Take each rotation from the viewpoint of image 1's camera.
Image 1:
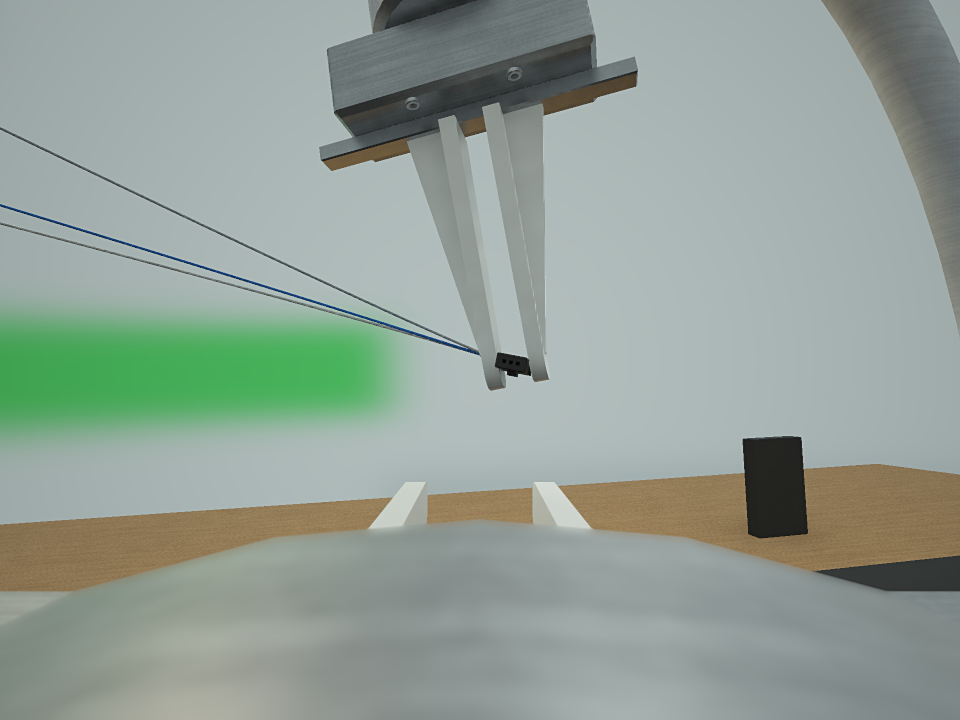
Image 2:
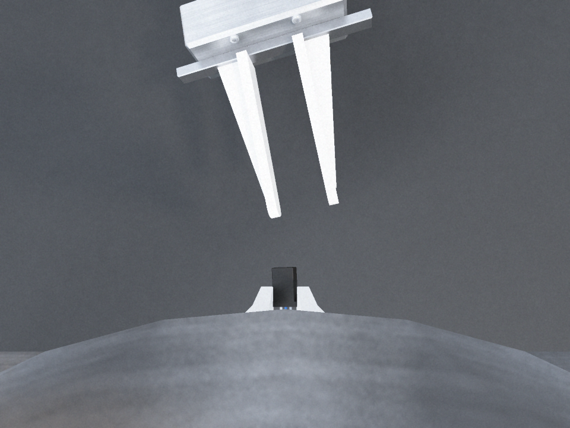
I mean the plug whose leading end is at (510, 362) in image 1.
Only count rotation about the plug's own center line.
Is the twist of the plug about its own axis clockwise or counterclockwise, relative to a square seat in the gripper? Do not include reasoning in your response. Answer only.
Clockwise
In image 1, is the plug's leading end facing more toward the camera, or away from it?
Toward
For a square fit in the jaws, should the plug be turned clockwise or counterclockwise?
Counterclockwise
